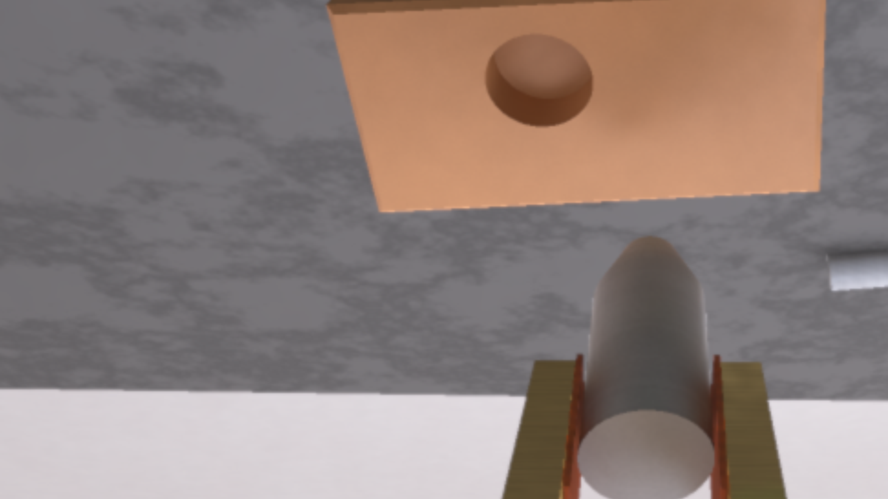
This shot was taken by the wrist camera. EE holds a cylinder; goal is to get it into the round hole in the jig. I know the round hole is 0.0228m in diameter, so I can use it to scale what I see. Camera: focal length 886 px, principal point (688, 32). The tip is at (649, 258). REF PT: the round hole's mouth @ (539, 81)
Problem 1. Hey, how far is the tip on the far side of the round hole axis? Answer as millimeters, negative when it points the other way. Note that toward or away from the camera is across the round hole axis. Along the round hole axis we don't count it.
+13.3

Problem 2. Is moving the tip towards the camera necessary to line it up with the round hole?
Yes

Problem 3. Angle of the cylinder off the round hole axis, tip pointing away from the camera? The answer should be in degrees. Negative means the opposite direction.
+2

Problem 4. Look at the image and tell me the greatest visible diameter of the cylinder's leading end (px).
54 px

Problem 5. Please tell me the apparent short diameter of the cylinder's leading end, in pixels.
43 px

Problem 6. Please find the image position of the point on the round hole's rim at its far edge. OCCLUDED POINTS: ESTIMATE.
(535, 126)

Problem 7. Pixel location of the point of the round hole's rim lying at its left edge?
(484, 75)

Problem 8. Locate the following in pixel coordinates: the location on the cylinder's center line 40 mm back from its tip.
(646, 440)

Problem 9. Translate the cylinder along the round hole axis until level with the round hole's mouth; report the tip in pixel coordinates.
(652, 147)

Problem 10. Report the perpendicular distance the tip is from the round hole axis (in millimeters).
29.0 mm
